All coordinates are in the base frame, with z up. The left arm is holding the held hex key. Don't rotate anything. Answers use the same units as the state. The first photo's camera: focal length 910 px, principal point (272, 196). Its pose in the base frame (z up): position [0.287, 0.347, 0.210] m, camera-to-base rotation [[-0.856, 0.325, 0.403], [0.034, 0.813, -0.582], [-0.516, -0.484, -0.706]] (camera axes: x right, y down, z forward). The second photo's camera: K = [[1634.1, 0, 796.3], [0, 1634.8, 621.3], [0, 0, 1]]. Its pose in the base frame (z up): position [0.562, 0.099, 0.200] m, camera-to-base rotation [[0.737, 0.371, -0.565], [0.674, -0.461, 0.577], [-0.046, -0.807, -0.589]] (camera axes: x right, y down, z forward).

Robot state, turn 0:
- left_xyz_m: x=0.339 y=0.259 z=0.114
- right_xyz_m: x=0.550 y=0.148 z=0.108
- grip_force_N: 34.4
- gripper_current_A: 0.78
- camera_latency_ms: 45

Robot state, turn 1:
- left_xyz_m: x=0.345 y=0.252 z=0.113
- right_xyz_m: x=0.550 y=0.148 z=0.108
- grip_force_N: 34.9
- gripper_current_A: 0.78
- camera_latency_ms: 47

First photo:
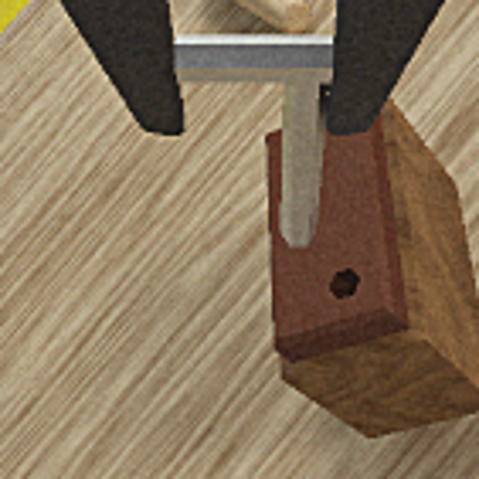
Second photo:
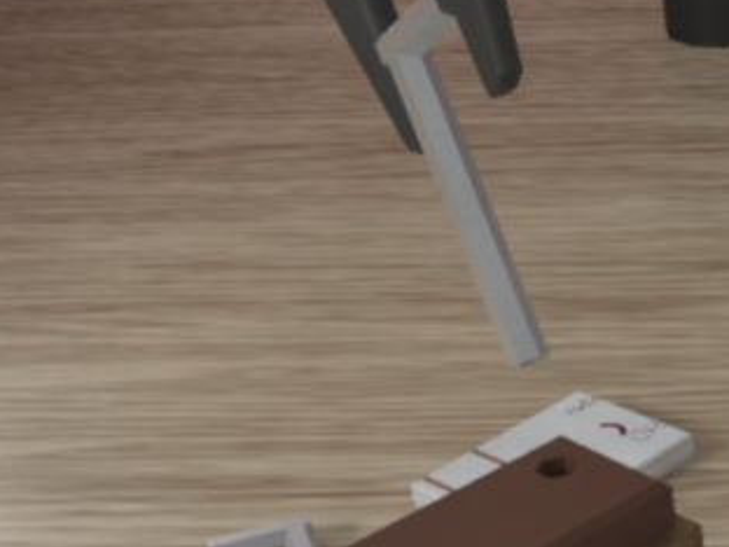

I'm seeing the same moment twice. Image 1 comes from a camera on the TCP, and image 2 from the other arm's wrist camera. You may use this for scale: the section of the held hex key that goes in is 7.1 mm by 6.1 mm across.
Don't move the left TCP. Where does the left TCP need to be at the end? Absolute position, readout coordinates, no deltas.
x=0.345 y=0.252 z=0.113
